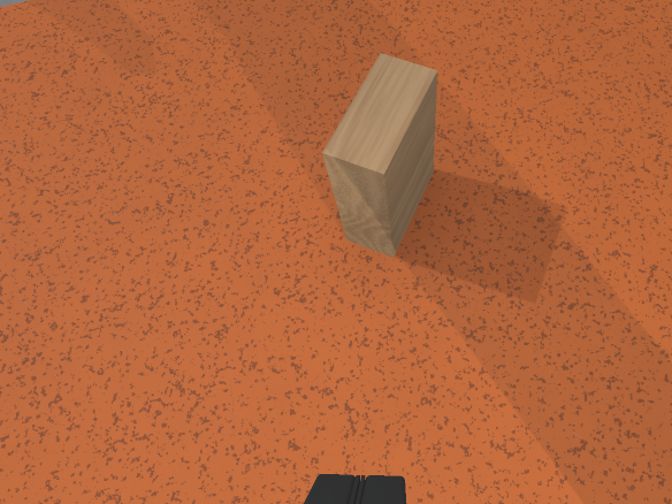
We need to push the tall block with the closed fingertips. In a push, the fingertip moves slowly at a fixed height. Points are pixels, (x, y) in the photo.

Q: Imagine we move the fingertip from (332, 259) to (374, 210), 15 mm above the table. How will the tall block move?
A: It slides along with almost no turn.
